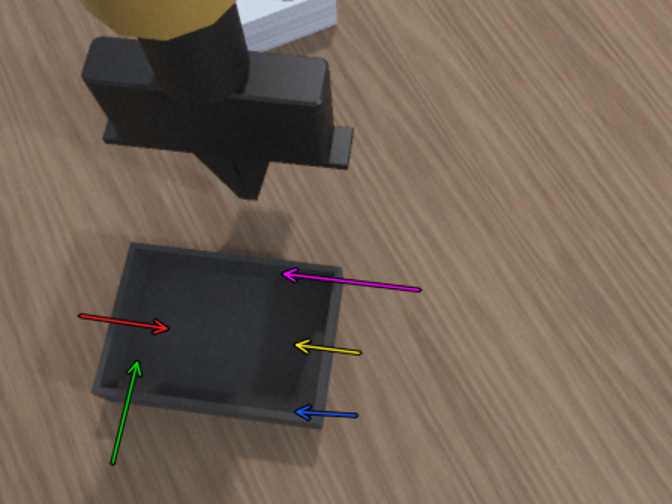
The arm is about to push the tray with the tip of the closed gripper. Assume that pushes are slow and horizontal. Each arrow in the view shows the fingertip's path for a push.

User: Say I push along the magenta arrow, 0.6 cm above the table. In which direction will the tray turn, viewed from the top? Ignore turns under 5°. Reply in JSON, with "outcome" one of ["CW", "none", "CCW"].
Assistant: {"outcome": "CCW"}
